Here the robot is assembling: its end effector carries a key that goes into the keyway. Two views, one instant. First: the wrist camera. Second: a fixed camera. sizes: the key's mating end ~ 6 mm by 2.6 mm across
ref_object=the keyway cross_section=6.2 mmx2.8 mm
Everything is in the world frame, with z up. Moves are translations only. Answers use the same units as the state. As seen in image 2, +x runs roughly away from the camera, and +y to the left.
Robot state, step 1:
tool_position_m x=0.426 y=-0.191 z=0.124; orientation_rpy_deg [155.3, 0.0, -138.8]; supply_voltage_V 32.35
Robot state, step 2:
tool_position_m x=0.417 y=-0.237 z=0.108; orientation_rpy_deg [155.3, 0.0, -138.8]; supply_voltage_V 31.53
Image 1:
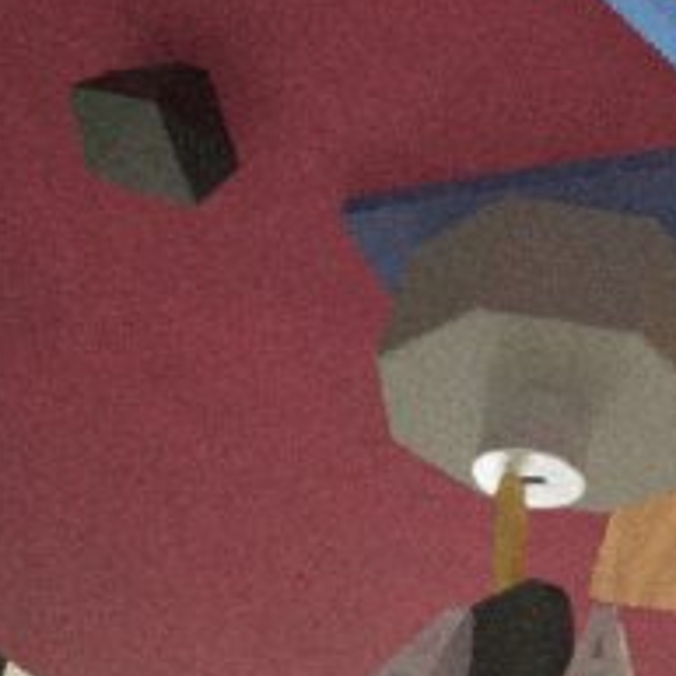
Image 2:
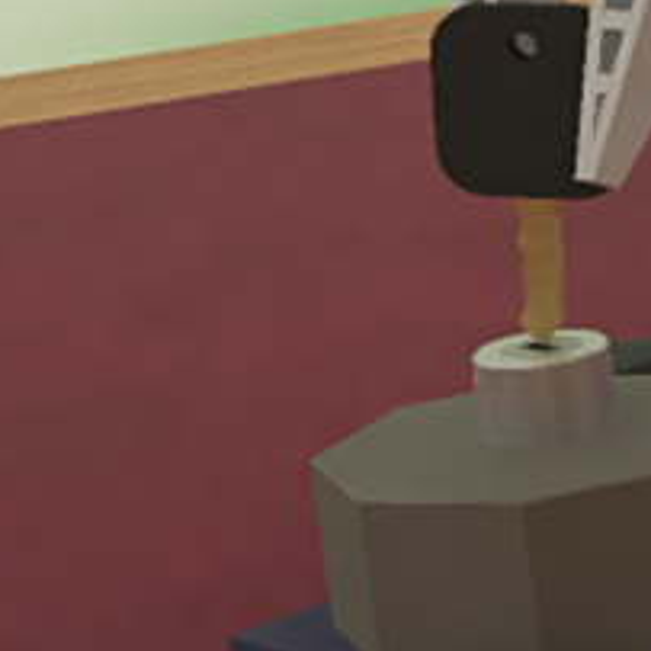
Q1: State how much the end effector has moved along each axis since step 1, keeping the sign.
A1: x=-0.009 y=-0.046 z=-0.016

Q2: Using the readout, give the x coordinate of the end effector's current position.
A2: 0.417 m

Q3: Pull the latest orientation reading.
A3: [155.3, 0.0, -138.8]

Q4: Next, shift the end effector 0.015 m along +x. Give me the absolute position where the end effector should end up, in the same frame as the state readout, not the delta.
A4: x=0.432 y=-0.237 z=0.108
